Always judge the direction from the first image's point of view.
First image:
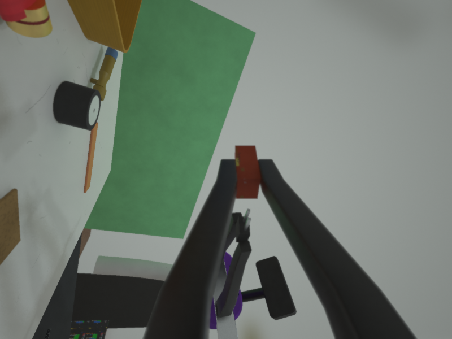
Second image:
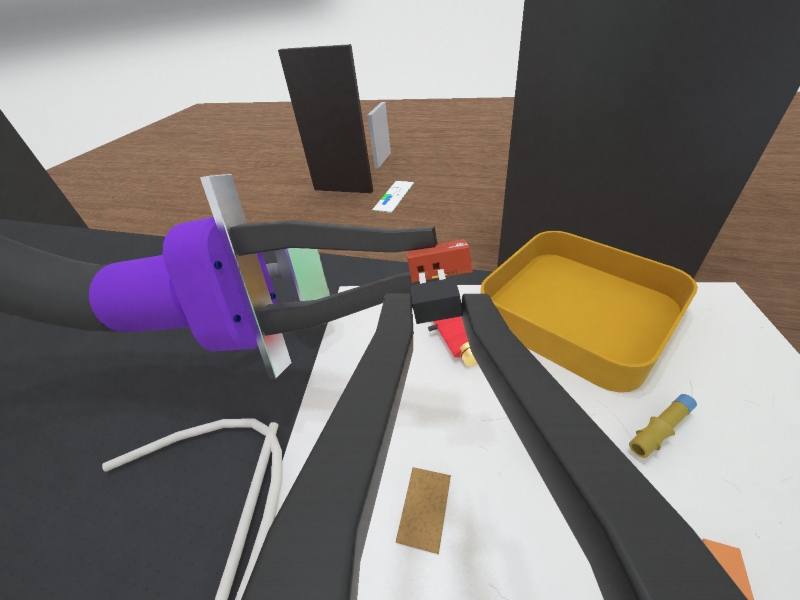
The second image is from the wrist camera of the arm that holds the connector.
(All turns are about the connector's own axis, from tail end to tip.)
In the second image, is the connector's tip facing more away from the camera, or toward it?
Away
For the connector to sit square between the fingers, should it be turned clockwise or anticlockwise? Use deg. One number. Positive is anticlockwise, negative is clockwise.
12
